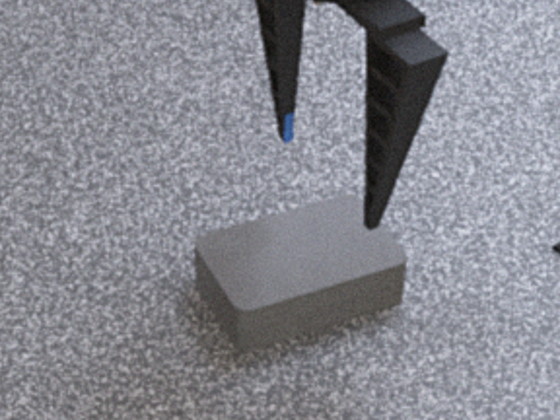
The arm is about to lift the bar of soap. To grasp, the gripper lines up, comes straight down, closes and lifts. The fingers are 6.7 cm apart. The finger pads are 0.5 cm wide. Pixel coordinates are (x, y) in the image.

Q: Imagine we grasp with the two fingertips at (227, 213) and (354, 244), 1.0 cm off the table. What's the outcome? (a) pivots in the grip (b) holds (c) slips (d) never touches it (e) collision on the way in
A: e
